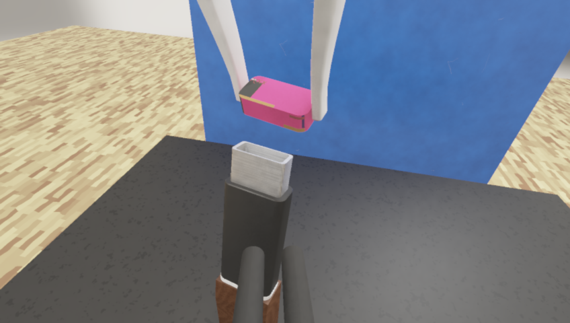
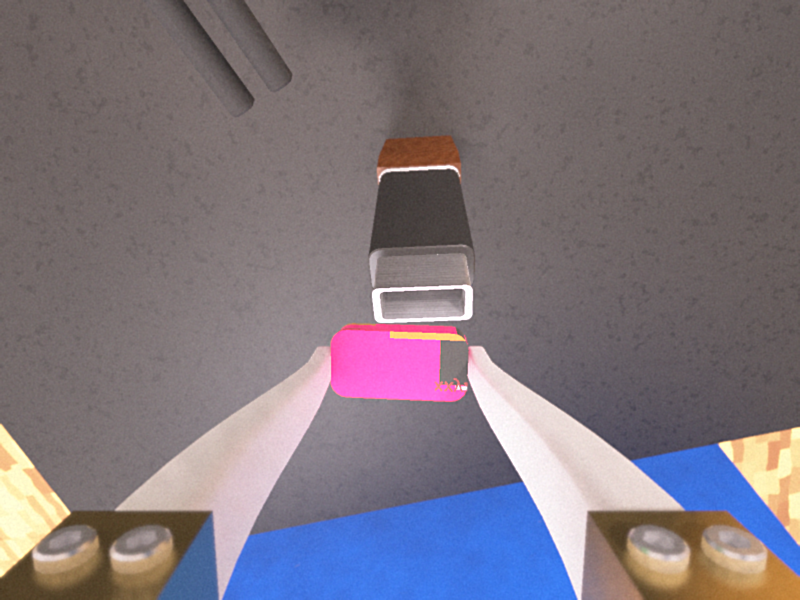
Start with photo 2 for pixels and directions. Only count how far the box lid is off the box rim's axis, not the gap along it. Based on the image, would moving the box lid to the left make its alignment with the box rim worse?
Yes
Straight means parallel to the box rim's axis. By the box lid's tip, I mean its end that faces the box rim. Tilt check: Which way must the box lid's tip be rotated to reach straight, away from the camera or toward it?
The tip must be rotated 28° toward the camera.
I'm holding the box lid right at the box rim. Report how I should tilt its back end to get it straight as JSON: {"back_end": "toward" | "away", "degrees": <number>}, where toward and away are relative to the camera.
{"back_end": "away", "degrees": 28}
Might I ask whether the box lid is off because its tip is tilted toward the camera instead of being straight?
No
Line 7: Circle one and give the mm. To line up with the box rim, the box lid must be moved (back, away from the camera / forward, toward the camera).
Forward, toward the camera, 1.4 mm
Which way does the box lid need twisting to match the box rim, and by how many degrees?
Counterclockwise, 4°
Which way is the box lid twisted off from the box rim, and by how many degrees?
Clockwise, 4°
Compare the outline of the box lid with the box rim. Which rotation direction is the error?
Clockwise
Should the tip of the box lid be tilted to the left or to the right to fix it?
The tip should be tilted to the left.
